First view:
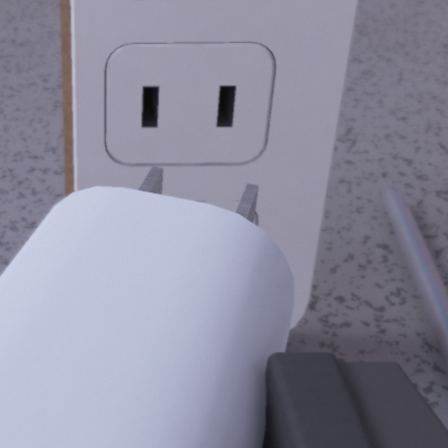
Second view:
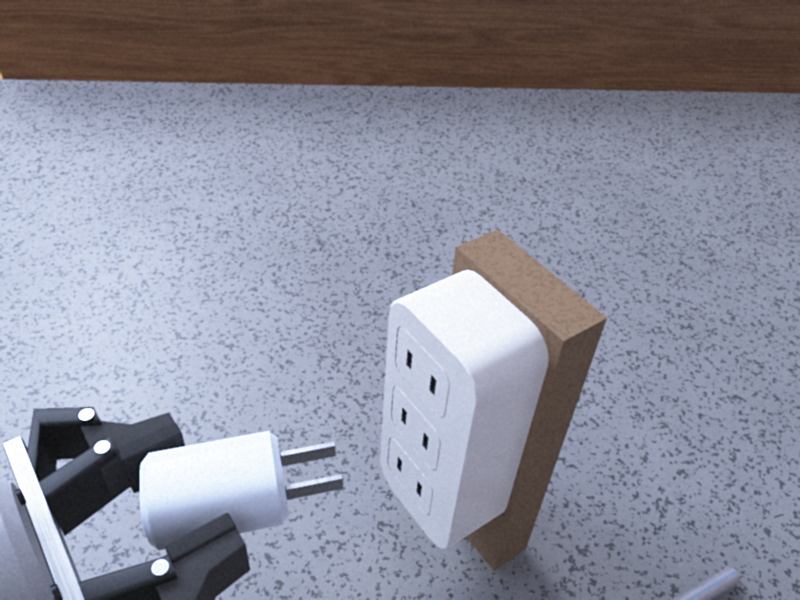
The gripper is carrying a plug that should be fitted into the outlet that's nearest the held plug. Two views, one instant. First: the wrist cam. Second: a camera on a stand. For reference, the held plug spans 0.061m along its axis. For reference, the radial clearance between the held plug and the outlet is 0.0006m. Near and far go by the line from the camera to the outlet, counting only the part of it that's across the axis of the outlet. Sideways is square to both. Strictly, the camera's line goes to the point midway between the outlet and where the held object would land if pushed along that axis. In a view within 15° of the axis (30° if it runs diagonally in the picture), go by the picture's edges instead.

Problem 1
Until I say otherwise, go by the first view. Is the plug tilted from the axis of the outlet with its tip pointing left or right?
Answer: right

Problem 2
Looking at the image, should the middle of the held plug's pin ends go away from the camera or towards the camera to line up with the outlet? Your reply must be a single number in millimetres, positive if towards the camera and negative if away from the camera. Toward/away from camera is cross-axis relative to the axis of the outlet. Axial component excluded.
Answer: -0.6

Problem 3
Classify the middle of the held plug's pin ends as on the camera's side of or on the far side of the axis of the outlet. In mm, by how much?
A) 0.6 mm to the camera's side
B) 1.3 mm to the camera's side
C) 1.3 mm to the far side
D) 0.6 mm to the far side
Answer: A

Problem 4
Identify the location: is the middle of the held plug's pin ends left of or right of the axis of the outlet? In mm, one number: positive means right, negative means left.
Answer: -1.2

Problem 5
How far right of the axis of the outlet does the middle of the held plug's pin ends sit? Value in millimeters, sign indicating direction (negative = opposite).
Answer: -1.2
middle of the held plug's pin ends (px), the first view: (203, 194)
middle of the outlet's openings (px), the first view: (188, 106)
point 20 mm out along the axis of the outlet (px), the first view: (203, 162)
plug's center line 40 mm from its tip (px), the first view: (102, 407)
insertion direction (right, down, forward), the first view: [0.00, -0.49, 0.87]
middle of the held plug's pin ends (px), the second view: (339, 464)
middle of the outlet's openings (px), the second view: (414, 428)
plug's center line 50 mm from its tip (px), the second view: (183, 495)
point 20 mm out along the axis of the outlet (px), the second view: (366, 454)
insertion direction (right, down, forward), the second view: [0.82, -0.36, 0.45]
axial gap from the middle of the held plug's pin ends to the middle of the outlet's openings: 29.6 mm
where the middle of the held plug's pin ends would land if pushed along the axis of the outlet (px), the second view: (412, 425)
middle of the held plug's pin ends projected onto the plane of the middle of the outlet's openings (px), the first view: (180, 105)
